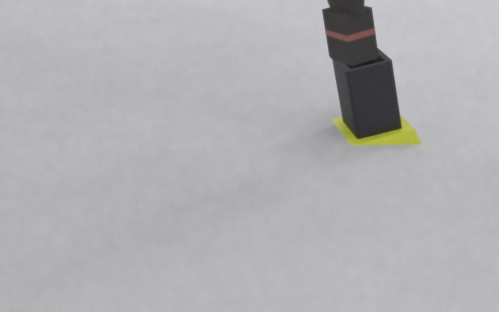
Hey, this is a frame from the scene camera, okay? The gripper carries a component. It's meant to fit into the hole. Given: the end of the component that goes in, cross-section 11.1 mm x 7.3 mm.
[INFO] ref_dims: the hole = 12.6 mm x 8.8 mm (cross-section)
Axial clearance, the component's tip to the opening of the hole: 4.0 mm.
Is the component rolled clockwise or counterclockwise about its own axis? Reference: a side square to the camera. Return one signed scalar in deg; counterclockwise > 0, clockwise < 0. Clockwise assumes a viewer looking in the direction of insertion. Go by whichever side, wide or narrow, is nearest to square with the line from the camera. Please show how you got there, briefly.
Across its tip, its midline runs from (340, 62) to (366, 54)
Square to the camera, that would run from (339, 60) to (368, 56)
So it's rolled about 26° counterclockwise
Answer: +26
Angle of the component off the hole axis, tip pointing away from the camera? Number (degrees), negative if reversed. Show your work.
If it were straight, the component would be seen about 73° from end-on
It's seen about 75° from end-on
Its tail end leans 75 - 73 = 2° away from the camera, so its tip points toward the camera
Answer: -2
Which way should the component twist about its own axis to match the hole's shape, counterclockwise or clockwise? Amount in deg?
clockwise, 14°
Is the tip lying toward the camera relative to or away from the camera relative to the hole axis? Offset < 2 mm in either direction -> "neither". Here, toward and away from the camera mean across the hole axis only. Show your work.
Tip at (353, 58), hole at (360, 58)
Gap along the axis ≈ 4.0 mm
Pushed straight in, it lands at (356, 74)
Its miss has a component of 15.0 px toward the camera
Scale that way ≈ 1.27 px/mm
Offset = 15.0 / 1.27 = 11.8 mm
Answer: toward
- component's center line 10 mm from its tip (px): (347, 16)
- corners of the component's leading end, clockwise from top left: (330, 58), (356, 51), (377, 58), (351, 66)
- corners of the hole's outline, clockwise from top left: (337, 56), (371, 48), (385, 60), (350, 69)
